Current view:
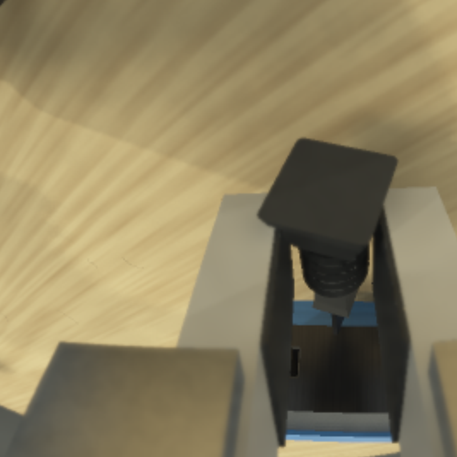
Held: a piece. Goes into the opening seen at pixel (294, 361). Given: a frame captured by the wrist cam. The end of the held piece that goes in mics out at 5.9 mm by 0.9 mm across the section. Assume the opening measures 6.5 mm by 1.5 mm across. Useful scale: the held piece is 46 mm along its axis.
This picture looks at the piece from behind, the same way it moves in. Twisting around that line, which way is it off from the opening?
Clockwise.
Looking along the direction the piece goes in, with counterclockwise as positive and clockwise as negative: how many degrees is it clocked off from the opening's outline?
-17°
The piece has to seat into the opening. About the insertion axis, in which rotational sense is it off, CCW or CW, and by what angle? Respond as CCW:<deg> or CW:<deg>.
CW:17
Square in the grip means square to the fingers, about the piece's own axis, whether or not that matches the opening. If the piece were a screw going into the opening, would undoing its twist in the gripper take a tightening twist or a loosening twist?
It would take a loosening twist of 20 degrees.
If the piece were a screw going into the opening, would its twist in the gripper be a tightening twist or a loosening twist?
It would be a tightening twist of 20 degrees.
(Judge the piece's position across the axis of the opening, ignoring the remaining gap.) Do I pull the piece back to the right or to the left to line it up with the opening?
left
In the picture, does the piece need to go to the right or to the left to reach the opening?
It needs to go to the left.
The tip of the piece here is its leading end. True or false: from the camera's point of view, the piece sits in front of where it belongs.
False
